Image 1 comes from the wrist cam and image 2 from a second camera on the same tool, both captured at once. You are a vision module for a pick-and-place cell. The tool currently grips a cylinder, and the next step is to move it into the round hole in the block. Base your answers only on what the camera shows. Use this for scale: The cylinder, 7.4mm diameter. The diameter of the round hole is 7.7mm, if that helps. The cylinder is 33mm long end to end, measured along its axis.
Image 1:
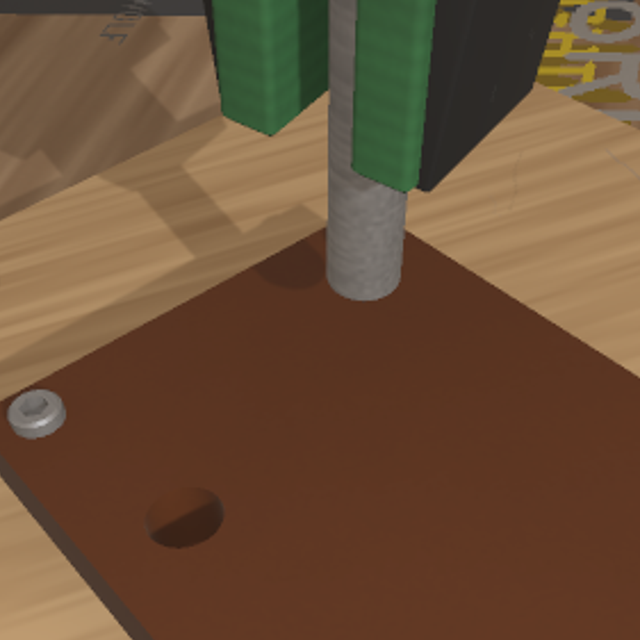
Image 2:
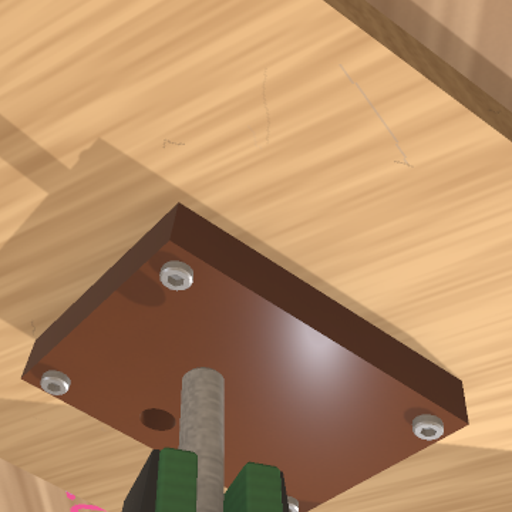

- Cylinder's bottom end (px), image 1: (363, 280)
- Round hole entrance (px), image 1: (184, 516)
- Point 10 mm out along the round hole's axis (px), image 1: (160, 441)
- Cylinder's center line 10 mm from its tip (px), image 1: (367, 194)
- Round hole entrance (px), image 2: (157, 419)
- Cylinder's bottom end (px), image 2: (203, 377)
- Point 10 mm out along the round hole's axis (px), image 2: (147, 468)
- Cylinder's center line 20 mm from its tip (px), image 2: (199, 497)
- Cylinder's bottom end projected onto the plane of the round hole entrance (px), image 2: (209, 339)
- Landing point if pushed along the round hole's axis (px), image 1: (367, 342)

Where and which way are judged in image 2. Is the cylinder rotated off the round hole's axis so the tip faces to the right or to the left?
Left

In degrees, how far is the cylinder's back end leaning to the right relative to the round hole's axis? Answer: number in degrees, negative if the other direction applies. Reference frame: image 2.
7.0

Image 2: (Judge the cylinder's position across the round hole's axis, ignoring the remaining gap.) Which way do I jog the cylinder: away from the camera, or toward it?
away

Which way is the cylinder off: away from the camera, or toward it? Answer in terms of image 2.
toward

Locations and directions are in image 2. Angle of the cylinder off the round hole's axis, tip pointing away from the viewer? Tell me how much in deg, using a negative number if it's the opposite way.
-1.9

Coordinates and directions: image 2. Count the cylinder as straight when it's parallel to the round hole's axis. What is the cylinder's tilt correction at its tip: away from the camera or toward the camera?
The tip needs 1.9° away from the camera.

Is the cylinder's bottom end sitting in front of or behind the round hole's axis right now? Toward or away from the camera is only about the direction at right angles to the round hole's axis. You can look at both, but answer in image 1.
Behind

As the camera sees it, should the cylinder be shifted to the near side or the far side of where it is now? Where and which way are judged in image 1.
the near side
